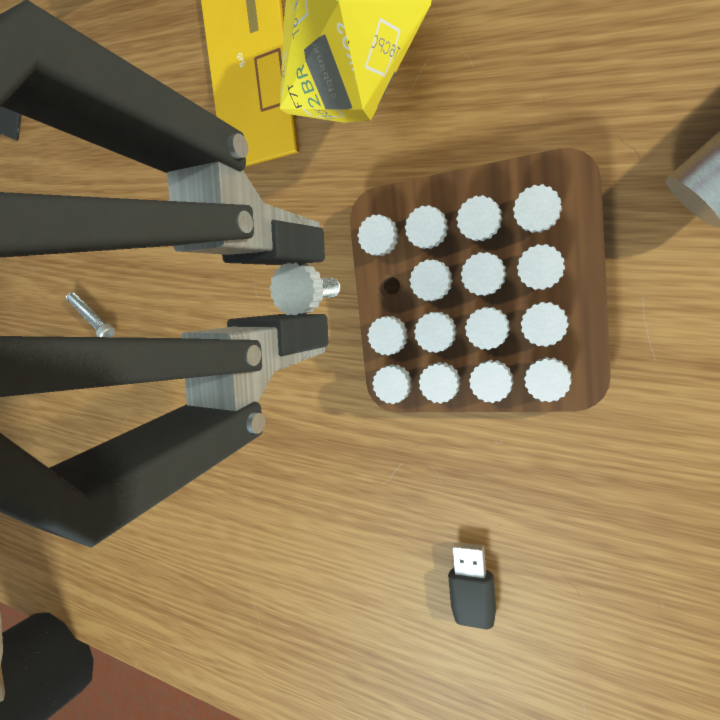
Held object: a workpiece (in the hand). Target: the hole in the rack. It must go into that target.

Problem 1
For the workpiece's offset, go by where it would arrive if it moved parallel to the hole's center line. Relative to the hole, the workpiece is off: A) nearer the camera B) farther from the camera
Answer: B
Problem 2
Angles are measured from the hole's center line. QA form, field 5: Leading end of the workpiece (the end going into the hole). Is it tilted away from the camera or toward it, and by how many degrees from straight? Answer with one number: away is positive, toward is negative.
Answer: -2°
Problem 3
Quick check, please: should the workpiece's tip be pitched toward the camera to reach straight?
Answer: No
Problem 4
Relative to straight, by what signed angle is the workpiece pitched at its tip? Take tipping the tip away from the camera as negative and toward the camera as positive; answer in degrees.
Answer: +2°
